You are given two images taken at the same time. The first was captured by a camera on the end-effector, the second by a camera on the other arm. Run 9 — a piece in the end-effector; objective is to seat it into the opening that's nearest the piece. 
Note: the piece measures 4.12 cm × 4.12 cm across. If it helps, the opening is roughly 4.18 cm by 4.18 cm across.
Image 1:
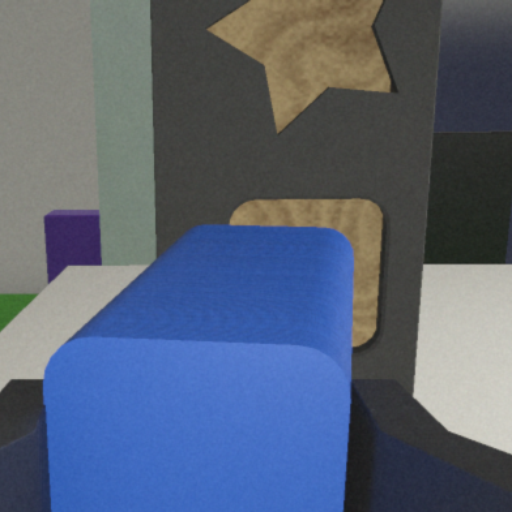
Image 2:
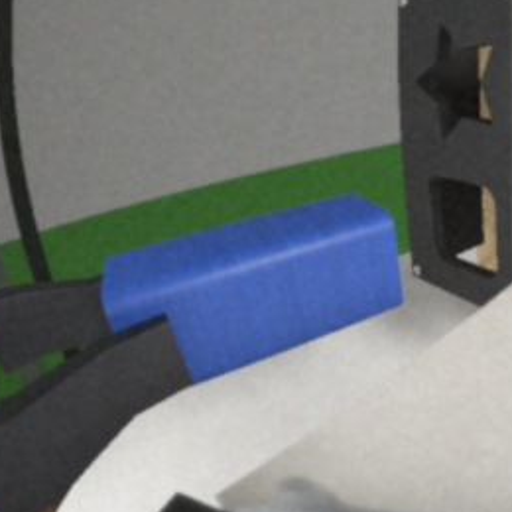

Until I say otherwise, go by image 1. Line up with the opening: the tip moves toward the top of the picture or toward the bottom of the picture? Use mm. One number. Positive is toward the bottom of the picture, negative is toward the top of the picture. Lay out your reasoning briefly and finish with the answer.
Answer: Tip at (261, 314), opening at (305, 279)
Gap along the axis ≈ 38.0 mm
Pushed straight in, it lands at (260, 283)
Its miss has a component of 5.2 px toward the bottom of the picture
Scale that way ≈ 3.68 px/mm
Offset = 5.2 / 3.68 = 1.4 mm
So: -1.4

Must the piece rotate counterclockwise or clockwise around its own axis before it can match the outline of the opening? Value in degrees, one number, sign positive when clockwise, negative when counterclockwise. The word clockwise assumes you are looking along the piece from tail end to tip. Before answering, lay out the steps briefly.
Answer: Across its tip, its midline runs from (175, 311) to (350, 317)
Matched to the opening, that would run from (175, 312) to (350, 316)
So it's rolled about 1° clockwise
So: -1

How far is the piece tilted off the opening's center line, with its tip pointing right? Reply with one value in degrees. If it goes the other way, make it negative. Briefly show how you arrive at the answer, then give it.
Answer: Tip at (261, 314)
50 mm back along its center line: (238, 373)
If it were straight, that would be at (264, 372)
The difference has a component of 26.2 px left
At about 5.29 px/mm, that's 26.2 / 5.29 = 5.0 mm
Its tail end leans asin(5.0 / 50) = 6° that way, so its tip points right
So: +6

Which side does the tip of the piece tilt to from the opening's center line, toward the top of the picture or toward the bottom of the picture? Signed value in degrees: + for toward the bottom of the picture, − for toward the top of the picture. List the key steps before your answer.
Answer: Tip at (261, 314)
50 mm back along its center line: (238, 373)
If it were straight, that would be at (264, 372)
The difference has a component of 1.2 px toward the bottom of the picture
At about 5.08 px/mm, that's 1.2 / 5.08 = 0.2 mm
Its tail end leans asin(0.2 / 50) = 0° that way
So: 0
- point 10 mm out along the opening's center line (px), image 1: (307, 286)
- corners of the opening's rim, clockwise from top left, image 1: (228, 200), (388, 199), (379, 354), (228, 354)
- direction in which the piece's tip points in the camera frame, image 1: [0.17, -0.37, 0.91]
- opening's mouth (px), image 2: (459, 226)
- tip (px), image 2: (373, 248)
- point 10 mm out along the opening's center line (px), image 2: (443, 233)
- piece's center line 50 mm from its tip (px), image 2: (260, 284)
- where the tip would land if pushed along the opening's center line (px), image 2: (441, 223)
